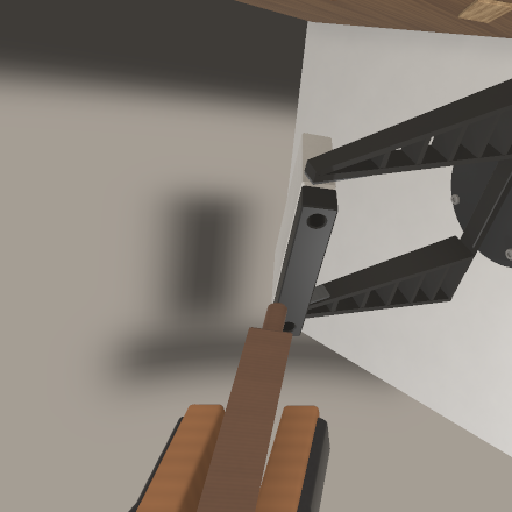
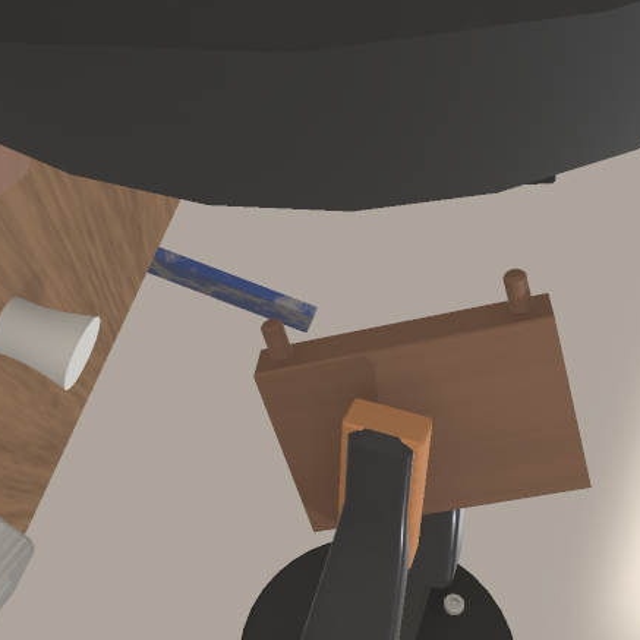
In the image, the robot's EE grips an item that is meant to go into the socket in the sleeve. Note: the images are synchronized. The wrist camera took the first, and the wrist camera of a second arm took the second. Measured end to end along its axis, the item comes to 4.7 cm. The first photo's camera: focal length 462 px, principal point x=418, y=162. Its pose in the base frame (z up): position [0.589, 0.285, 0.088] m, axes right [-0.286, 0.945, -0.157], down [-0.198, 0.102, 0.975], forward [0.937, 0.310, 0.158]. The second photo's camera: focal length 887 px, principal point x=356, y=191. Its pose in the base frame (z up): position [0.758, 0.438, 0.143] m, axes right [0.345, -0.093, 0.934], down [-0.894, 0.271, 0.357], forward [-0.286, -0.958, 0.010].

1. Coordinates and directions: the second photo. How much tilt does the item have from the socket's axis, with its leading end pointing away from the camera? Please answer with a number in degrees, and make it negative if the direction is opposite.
-8

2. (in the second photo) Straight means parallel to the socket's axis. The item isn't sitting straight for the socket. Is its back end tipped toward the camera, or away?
Away

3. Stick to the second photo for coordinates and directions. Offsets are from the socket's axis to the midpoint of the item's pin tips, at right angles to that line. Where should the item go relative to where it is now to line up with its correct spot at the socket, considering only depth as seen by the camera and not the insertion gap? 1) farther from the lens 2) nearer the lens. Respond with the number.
2

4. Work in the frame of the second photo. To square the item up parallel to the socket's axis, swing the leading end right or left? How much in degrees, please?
right, 12°

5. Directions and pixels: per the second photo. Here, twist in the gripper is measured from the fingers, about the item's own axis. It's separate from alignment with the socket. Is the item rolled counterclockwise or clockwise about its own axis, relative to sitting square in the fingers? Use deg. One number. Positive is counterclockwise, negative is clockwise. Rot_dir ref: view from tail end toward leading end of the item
-16

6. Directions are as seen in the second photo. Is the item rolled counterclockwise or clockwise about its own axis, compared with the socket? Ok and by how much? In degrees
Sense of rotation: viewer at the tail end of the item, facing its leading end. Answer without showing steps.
counterclockwise, 3°

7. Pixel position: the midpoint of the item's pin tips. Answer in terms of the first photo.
x=270, y=349

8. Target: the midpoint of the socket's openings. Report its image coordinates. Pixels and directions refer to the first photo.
x=300, y=278

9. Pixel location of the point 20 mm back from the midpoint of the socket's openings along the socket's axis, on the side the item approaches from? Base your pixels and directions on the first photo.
x=300, y=338

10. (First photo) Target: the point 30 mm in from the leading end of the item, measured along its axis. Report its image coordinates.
x=235, y=497

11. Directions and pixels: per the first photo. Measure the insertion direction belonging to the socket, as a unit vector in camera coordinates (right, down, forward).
[-0.20, -0.57, 0.80]

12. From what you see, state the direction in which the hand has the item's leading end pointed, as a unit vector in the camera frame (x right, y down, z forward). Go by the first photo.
[0.01, -0.70, 0.72]

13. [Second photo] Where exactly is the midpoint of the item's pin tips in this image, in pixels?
x=389, y=298

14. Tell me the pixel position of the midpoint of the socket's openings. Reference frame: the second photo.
x=383, y=183

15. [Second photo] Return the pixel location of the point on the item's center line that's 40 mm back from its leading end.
x=440, y=468

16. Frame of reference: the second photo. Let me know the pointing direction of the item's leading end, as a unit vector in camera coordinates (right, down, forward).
[-0.27, -0.88, -0.39]

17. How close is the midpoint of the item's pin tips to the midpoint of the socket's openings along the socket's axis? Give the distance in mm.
23 mm

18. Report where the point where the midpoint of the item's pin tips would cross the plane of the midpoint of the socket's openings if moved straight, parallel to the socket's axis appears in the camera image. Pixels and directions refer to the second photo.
x=383, y=172

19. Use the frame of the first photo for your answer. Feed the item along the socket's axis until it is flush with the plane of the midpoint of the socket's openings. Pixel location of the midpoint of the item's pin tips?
x=275, y=277
